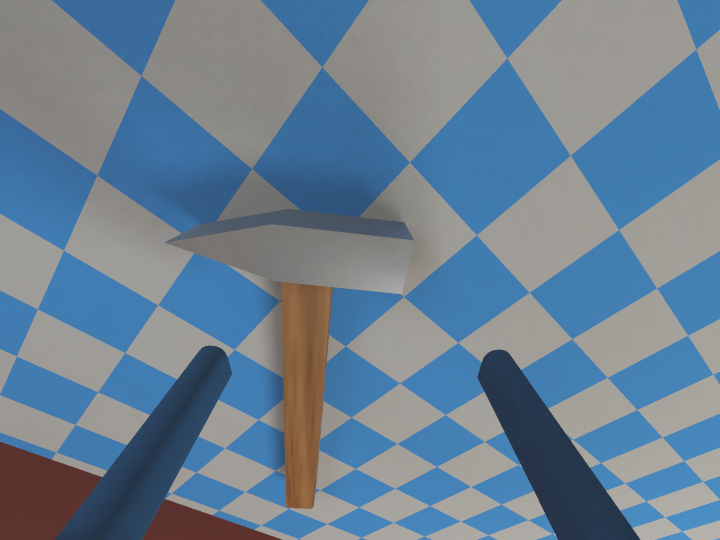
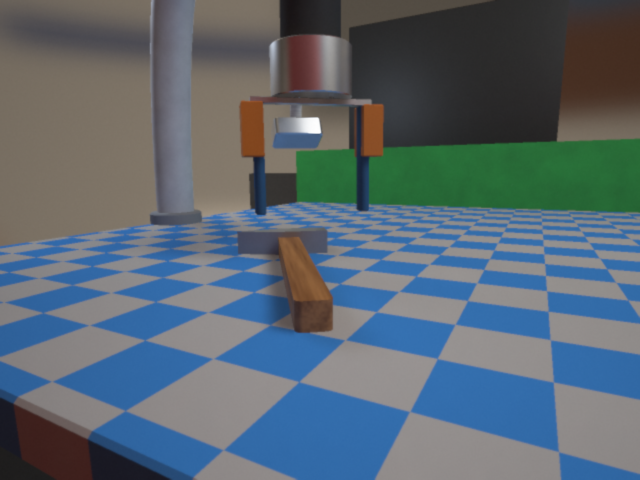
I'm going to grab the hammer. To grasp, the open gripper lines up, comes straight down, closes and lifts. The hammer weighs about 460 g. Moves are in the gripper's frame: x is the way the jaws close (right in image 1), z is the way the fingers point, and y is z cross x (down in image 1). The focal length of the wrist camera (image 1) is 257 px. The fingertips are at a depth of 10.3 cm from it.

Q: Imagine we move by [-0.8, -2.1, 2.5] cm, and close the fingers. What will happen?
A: It slips out as the fingers close.
